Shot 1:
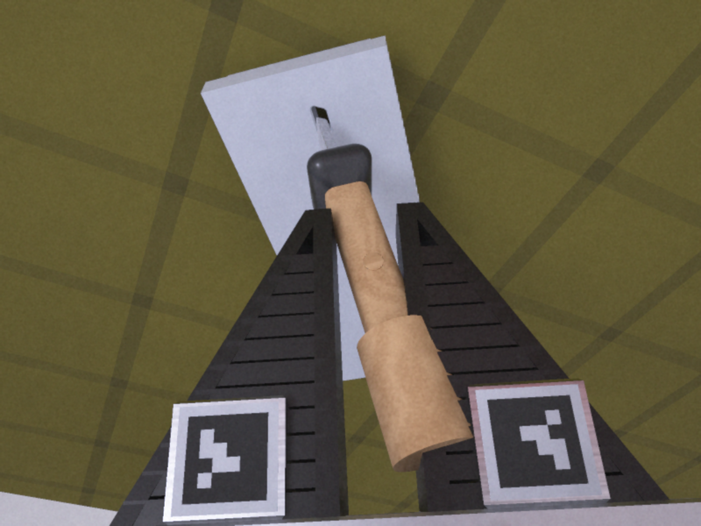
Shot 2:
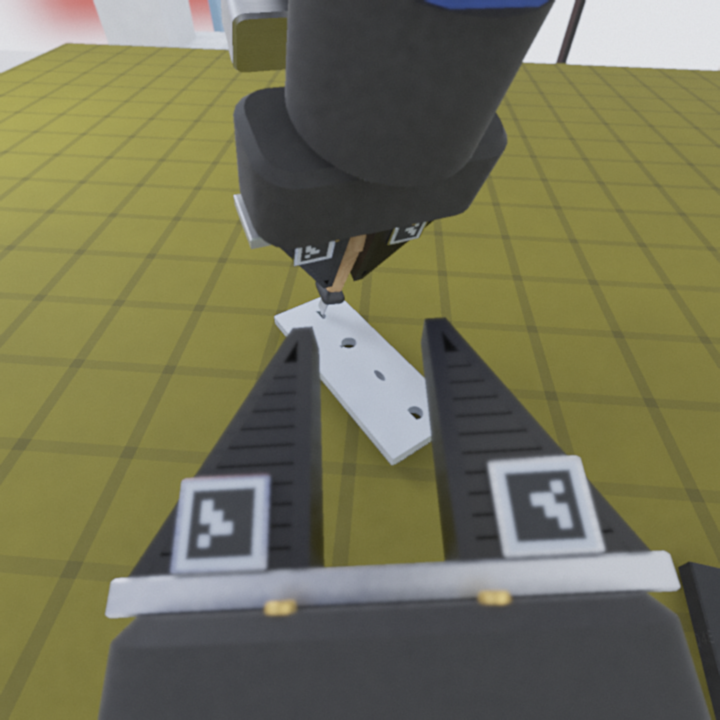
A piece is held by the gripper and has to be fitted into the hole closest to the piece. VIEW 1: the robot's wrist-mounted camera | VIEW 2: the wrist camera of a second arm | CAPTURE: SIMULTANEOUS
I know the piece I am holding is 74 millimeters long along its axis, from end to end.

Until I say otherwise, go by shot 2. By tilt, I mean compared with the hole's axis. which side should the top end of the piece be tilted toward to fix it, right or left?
left
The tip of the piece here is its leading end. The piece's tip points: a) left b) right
a
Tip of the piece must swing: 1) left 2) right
2
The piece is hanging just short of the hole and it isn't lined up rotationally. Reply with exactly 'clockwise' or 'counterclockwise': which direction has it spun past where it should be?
clockwise
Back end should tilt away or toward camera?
away
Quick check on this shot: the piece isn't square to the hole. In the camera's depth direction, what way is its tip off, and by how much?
Away from the camera, 9°
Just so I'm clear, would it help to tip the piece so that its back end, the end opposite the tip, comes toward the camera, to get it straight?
No
